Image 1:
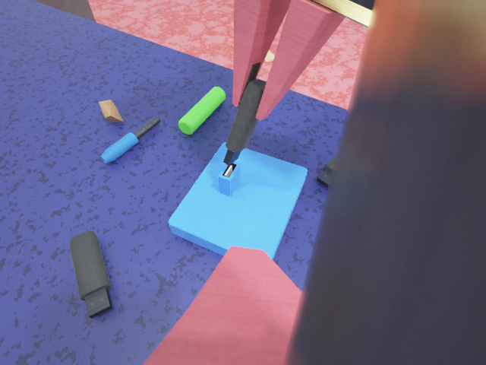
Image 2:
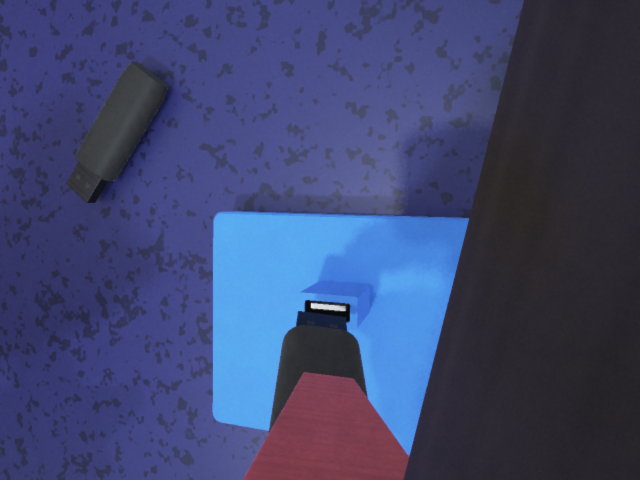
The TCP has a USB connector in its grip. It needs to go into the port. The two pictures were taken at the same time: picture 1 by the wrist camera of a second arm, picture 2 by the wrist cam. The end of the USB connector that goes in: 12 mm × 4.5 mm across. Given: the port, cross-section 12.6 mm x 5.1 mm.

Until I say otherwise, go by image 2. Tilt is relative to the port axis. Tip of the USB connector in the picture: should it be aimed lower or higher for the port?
lower
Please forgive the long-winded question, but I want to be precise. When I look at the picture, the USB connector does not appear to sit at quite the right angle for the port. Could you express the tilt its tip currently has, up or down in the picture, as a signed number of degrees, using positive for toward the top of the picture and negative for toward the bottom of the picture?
+12°
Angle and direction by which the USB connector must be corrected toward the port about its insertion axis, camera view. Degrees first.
9° counterclockwise
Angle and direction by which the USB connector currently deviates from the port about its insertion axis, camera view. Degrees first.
9° clockwise
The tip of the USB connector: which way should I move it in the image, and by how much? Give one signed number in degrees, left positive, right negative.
-16°
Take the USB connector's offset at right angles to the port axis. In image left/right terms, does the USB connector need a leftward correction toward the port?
Yes
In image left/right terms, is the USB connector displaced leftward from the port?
No
